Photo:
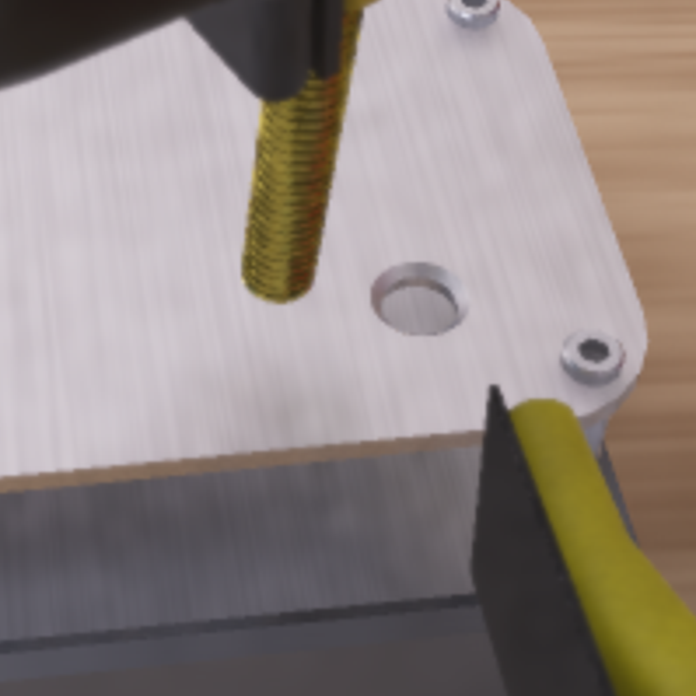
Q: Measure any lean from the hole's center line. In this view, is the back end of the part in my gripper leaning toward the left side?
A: No
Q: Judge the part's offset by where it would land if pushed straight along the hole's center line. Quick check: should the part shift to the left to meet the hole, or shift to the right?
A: It should shift to the right.
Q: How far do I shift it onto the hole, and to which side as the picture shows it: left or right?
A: 11 mm to the right
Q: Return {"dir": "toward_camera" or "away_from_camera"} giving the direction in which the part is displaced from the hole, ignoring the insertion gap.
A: {"dir": "toward_camera"}
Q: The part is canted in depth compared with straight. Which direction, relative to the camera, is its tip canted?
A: Away from the camera
